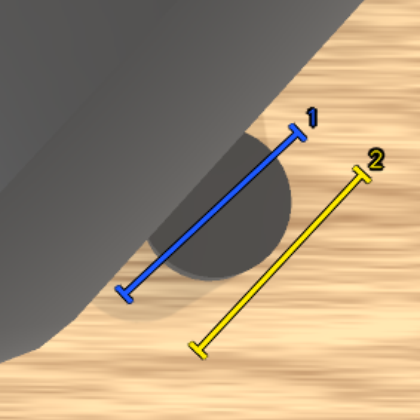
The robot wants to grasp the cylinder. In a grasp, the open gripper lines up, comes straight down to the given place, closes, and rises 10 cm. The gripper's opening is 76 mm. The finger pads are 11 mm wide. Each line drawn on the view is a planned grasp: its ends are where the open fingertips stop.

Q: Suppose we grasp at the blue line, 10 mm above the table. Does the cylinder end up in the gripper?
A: Yes.
